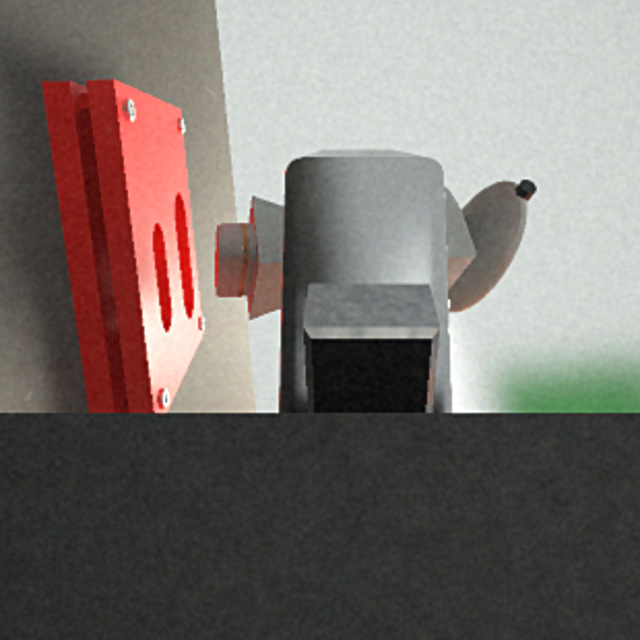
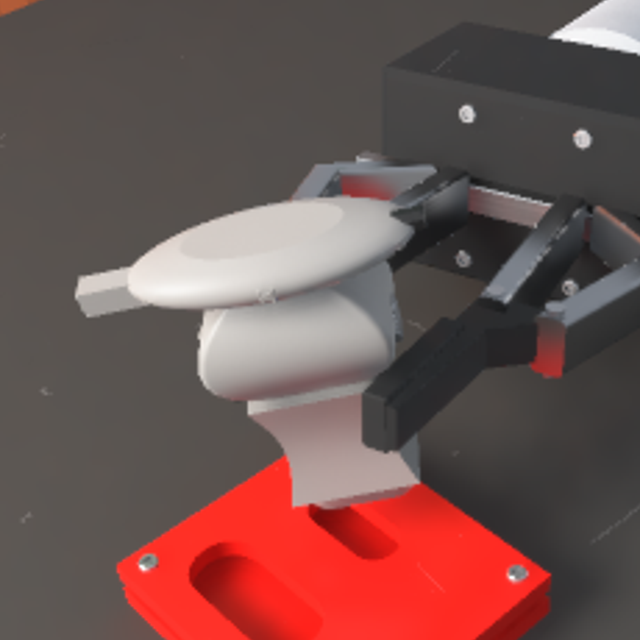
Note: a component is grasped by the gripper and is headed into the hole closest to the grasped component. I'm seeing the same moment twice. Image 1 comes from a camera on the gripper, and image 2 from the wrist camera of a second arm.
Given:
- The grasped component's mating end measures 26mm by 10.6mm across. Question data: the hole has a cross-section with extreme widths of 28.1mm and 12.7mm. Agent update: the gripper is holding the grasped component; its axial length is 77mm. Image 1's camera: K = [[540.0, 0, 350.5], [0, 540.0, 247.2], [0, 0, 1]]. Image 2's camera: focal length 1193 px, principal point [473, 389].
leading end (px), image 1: [216, 262]
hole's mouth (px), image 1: [162, 278]
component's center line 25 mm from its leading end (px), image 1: [314, 259]
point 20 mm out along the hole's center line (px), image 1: [243, 272]
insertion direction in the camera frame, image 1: [-0.99, 0.07, -0.11]
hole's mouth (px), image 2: [353, 523]
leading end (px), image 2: [364, 486]
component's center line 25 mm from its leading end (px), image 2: [335, 415]
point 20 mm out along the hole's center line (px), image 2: [346, 465]
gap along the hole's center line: 13.9 mm
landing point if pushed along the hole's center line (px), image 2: [369, 526]
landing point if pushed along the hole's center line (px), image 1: [159, 266]
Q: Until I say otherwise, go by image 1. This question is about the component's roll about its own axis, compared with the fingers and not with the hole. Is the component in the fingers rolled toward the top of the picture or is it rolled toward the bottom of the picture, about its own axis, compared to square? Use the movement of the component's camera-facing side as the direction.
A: down
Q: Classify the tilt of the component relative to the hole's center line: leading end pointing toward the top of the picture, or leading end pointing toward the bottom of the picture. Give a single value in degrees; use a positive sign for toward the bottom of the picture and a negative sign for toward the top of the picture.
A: -2.0
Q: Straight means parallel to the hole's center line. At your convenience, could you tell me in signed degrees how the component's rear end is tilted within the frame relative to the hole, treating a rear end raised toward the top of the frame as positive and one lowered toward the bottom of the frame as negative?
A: -2.0°
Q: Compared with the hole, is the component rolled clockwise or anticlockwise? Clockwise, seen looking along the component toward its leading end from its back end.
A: anticlockwise
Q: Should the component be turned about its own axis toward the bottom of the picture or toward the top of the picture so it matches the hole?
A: up
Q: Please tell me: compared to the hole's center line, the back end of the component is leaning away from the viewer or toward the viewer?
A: away
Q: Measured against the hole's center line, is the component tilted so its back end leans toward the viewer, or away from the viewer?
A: away
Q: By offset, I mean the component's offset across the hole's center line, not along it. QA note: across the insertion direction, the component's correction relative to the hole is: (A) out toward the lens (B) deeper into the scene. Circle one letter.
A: B
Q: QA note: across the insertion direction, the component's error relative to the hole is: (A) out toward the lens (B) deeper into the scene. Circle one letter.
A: A
